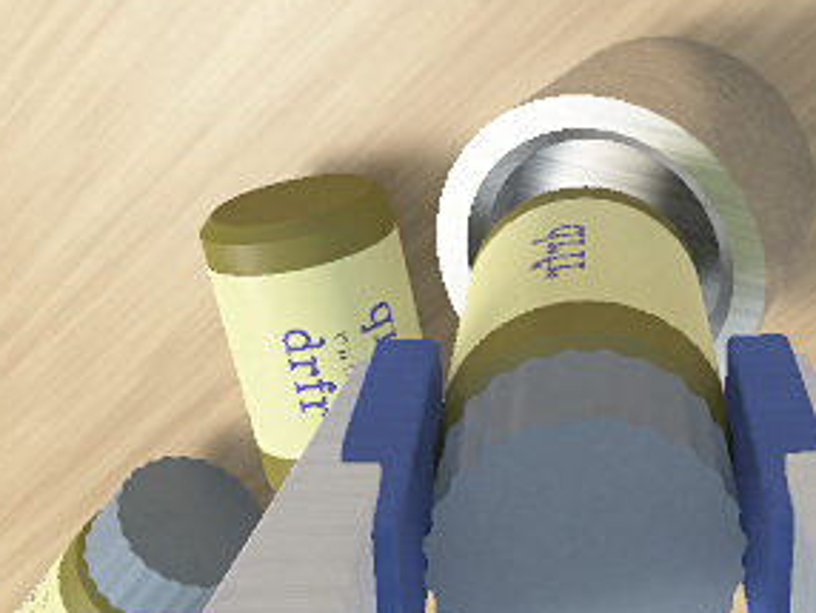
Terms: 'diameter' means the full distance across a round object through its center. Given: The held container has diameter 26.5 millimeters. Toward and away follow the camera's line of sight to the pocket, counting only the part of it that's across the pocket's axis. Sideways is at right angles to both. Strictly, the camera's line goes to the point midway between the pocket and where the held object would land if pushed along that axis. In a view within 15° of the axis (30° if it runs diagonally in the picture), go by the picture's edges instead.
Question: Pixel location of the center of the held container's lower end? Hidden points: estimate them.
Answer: (584, 287)
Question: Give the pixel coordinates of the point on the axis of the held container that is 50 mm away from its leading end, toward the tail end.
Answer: (586, 522)
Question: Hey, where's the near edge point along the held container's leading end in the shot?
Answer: (641, 214)
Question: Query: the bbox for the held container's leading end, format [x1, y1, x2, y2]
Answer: [488, 197, 679, 373]
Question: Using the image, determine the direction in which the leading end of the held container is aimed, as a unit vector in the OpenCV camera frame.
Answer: [-0.09, -0.35, 0.93]
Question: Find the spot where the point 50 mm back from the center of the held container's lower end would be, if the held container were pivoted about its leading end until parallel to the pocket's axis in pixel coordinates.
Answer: (376, 523)
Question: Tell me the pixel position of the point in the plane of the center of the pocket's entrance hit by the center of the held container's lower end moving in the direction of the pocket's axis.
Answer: (596, 274)
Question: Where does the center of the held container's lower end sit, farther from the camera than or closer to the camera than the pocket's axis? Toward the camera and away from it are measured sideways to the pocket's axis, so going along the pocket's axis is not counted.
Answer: Farther
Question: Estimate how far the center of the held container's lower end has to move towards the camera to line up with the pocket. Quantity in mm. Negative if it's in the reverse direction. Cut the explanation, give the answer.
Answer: +1
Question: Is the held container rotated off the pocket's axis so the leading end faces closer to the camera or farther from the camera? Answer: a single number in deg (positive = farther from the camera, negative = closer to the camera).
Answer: +14
